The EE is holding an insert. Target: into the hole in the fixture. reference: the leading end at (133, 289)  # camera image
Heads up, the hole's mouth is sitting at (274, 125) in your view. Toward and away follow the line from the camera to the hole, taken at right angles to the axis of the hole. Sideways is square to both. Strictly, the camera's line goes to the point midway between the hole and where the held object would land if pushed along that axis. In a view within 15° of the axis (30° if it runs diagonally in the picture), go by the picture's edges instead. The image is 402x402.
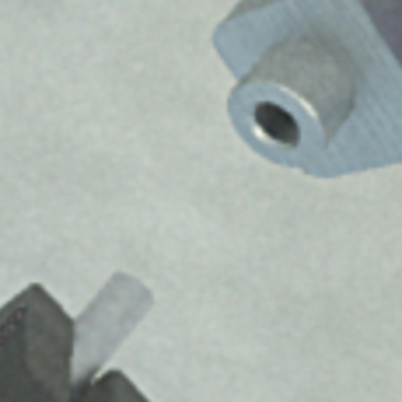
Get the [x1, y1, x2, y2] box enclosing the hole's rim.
[251, 105, 296, 145]
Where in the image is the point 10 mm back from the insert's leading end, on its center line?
(95, 335)
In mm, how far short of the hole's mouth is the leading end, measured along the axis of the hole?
44.9 mm
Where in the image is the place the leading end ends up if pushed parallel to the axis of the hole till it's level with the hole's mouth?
(276, 115)
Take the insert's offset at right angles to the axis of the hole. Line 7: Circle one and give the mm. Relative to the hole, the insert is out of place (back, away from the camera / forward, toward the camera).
Forward, toward the camera, 2.6 mm
